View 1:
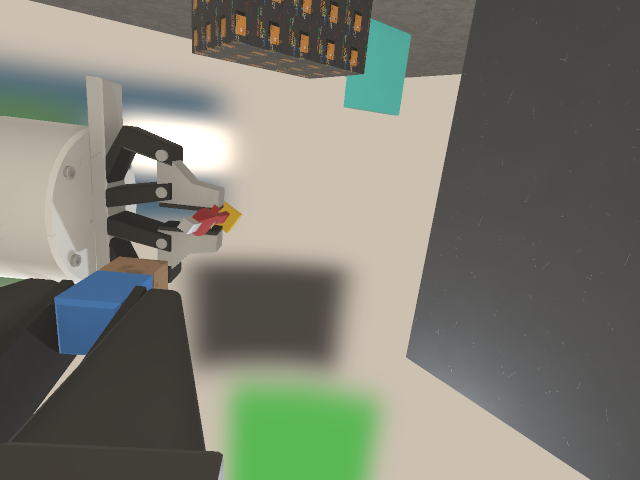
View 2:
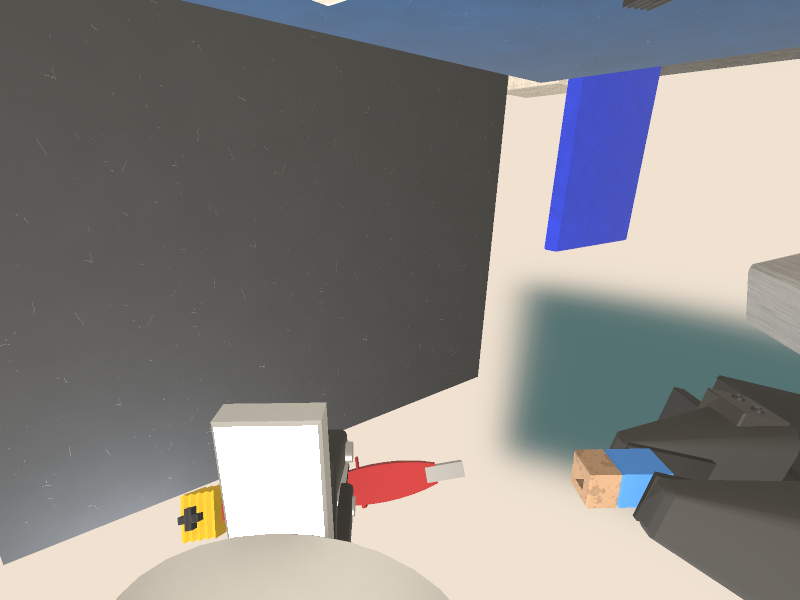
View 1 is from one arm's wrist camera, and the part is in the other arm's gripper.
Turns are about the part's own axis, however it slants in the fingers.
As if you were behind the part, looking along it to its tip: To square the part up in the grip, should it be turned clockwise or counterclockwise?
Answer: Clockwise
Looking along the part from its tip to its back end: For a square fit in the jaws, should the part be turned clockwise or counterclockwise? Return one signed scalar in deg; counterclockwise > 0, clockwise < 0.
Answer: +31
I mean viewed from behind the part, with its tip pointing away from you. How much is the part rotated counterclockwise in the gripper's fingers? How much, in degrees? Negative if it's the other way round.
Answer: +31
